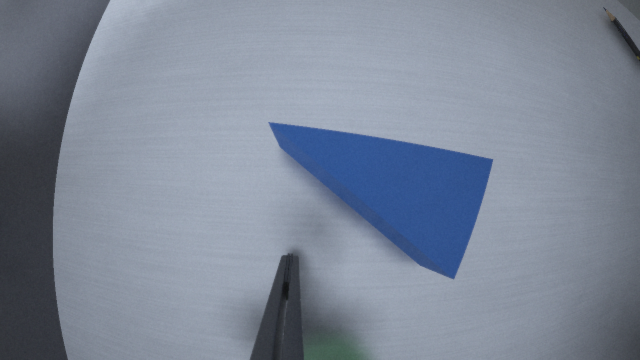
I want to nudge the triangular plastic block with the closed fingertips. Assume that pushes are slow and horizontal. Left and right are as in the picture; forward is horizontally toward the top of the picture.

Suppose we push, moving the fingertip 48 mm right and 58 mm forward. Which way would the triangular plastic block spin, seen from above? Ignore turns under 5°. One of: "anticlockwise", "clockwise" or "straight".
clockwise

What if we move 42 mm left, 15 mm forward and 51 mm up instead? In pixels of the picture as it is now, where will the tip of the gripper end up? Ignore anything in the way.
(136, 228)

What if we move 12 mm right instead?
(317, 263)

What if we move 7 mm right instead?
(306, 263)
